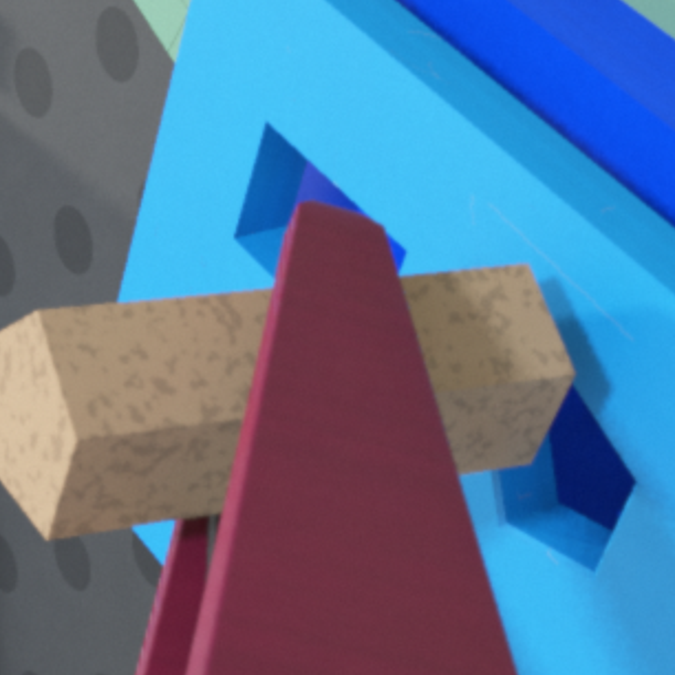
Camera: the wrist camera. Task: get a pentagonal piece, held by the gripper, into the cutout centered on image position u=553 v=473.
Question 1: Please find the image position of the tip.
(509,359)
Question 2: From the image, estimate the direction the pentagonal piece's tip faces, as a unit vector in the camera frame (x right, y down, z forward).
[0.87, -0.08, 0.49]
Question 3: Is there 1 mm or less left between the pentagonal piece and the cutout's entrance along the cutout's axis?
No
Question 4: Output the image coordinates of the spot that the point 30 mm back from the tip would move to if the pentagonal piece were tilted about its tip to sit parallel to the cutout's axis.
(191,461)
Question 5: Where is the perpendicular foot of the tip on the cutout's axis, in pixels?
(510,489)
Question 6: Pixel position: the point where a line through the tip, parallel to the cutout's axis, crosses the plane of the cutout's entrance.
(553,345)
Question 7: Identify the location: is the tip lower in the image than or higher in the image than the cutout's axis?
Higher
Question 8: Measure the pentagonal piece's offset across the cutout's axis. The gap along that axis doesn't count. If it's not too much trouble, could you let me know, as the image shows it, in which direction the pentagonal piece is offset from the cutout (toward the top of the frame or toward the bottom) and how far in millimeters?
Toward the top of the frame, 9.3 mm
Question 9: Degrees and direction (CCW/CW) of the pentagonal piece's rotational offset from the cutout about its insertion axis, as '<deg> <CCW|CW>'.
4 CW
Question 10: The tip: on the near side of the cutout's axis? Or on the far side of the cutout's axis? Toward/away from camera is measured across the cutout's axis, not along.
Near side
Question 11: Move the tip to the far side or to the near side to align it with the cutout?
Far side
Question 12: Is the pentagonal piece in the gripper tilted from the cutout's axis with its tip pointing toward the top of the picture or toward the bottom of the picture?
Down
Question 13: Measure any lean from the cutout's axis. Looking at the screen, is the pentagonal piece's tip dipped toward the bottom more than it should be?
Yes
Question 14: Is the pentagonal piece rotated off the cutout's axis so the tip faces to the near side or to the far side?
Near side
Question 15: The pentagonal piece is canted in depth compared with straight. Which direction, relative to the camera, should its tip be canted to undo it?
Away from the camera
